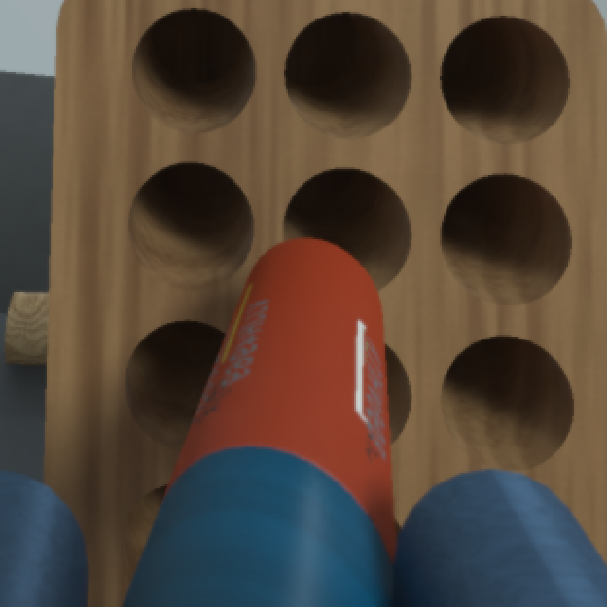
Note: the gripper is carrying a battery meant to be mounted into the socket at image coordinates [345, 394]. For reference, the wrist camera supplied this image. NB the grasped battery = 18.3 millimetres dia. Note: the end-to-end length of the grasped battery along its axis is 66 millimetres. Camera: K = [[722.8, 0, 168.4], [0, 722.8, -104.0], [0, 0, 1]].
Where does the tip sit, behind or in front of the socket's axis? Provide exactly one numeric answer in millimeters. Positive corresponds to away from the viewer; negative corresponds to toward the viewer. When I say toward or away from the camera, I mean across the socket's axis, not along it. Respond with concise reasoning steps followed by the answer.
Tip at [312, 308], socket at [345, 394]
Gap along the axis ≈ 14.8 mm
Pushed straight in, it lands at [298, 260]
Its miss has a component of 142.2 px toward the viewer
Scale that way ≈ 6.81 px/mm
Offset = 142.2 / 6.81 = 20.9 mm
=> -20.9
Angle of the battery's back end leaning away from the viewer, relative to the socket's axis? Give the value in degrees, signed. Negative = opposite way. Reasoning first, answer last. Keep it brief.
Tip at [312, 308]
30 mm back along its center line: [290, 449]
If it were straight, that would be at [359, 473]
The difference has a component of 35.0 px toward the viewer
At about 11.32 px/mm, that's 35.0 / 11.32 = 3.1 mm
Its back end leans asin(3.1 / 30) = 6° that way, so its tip points away from the viewer
=> -6
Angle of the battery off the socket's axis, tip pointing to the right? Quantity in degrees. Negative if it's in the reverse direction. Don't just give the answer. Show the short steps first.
Tip at [312, 308]
30 mm back along its center line: [290, 449]
If it were straight, that would be at [359, 473]
The difference has a component of 60.0 px to the left
At about 10.7 px/mm, that's 60.0 / 10.7 = 5.6 mm
Its back end leans asin(5.6 / 30) = 11° that way, so its tip points to the right
=> 11
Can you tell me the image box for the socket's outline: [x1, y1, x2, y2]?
[281, 328, 410, 461]
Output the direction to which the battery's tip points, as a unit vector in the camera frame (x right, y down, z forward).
[0.26, 0.10, 0.96]
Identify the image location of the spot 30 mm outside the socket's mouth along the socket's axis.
[397, 563]
